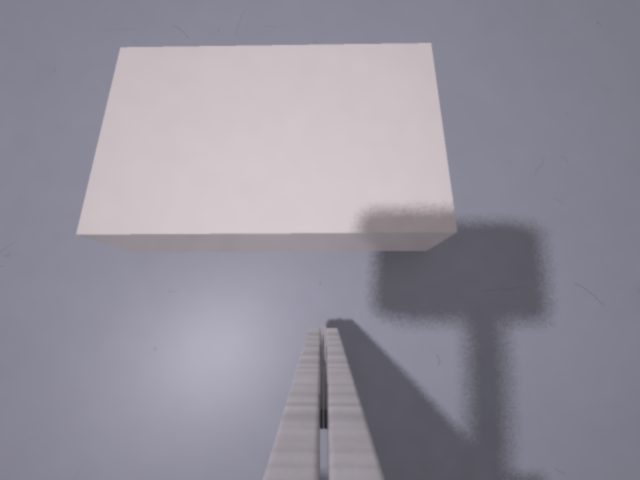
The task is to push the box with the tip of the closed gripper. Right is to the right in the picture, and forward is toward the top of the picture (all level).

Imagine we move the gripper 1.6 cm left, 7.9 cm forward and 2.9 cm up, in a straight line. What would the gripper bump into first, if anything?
The box

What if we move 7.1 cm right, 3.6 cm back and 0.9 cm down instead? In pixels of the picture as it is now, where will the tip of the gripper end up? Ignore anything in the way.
(508, 431)

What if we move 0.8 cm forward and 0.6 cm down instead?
(323, 315)

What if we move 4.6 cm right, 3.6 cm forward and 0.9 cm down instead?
(423, 249)
